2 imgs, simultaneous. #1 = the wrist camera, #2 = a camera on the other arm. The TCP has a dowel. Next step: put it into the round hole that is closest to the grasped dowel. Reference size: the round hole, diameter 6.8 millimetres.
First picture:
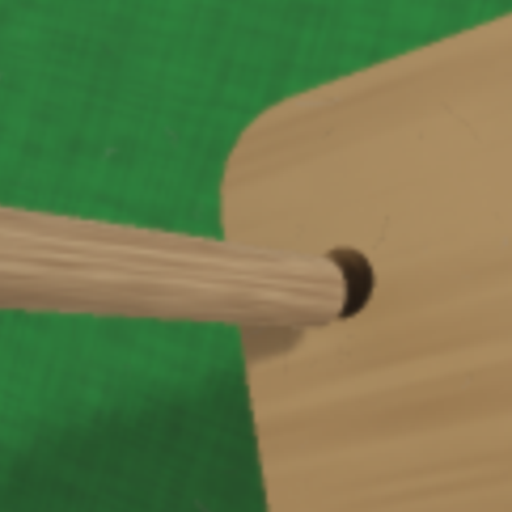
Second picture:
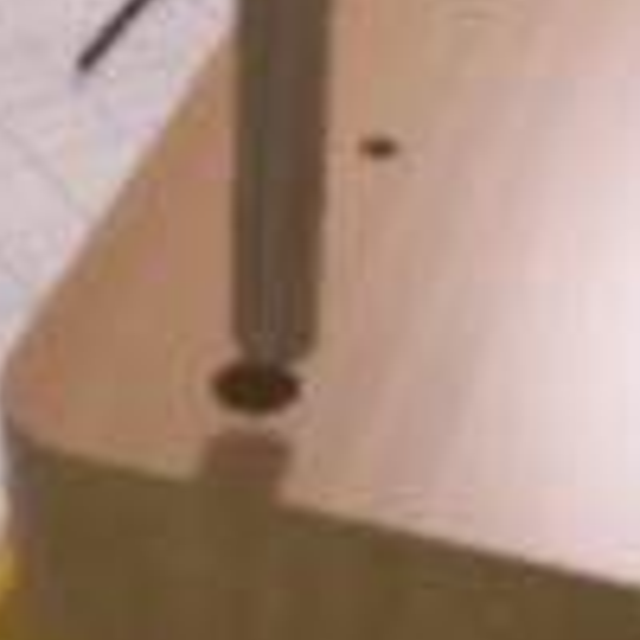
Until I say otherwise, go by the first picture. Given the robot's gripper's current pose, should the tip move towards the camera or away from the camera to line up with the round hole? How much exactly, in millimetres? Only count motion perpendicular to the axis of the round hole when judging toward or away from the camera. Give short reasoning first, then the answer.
The first picture: tip at (315, 292), round hole at (341, 283)
The second picture: tip at (274, 334), round hole at (255, 386)
Let g be the gap along the axis, d the offset away from the first picture's camera, and s the offset downward in the first picture
s ≈ 1.4 mm
In the first picture it looks 2.0 mm out along the axis: 0.47 g + 0.88 d - 0.01 s = 2.0
In the second picture it looks 3.8 mm out along the axis: 0.79 g - 0.43 d - 0.44 s = 3.8
Solving: g = 5.3 mm, d = -0.5 mm
So: Away, 0.5 mm
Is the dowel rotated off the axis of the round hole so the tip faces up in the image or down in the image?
Up
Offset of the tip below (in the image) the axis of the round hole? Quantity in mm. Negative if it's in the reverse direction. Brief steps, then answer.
Tip at (315, 292), round hole at (341, 283)
Gap along the axis ≈ 5.3 mm
Pushed straight in, it lands at (341, 299)
Its miss has a component of 15.4 px down in the image
Scale that way ≈ 10.7 px/mm
Offset = 15.4 / 10.7 = 1.4 mm
So: 1.4
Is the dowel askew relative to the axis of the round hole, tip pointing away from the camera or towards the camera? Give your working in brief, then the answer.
If it were straight, the dowel would be seen about 29° from end-on
It's seen about 33° from end-on
Its rear end leans 33 - 29 = 4° away from the camera, so its tip points towards the camera
So: Towards
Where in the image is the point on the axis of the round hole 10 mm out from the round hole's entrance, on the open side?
(289, 268)
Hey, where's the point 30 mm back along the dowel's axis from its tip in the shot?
(82, 266)
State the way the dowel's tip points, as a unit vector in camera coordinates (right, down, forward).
[0.56, -0.05, 0.83]
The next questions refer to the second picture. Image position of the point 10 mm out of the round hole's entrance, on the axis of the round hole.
(256, 276)
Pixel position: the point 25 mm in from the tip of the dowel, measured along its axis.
(282, 57)
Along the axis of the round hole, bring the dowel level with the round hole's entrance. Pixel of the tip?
(273, 392)
